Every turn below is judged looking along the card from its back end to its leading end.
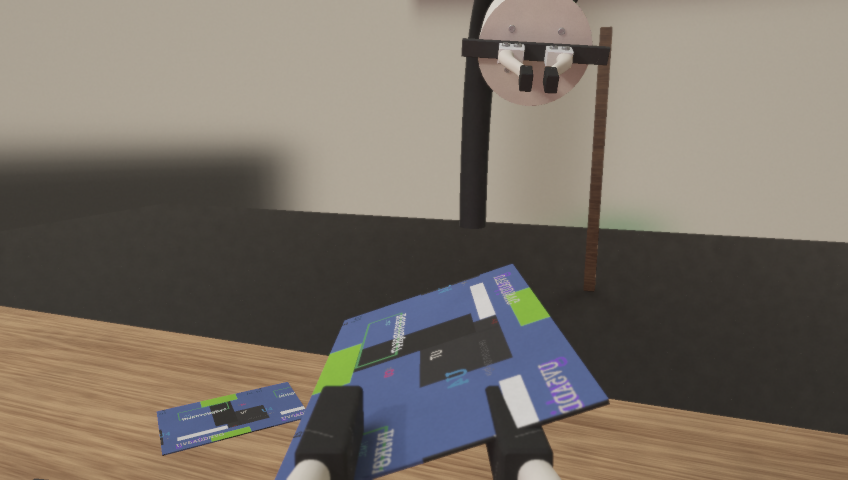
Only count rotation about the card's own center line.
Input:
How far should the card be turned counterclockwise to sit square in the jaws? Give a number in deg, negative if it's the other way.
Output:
-19
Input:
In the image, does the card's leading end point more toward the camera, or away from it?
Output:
Away
